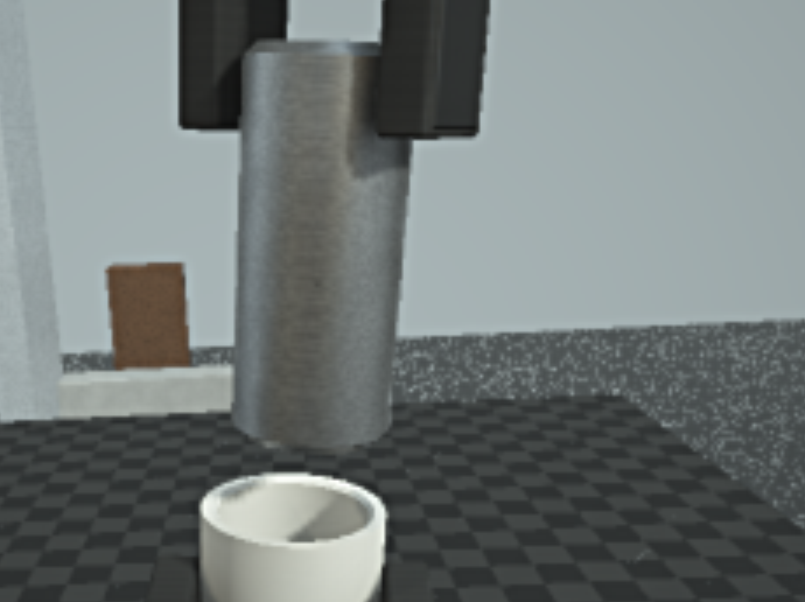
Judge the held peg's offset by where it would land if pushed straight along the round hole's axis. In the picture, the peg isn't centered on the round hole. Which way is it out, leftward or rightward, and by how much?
Rightward, 2 mm

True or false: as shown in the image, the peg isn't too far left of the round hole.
True
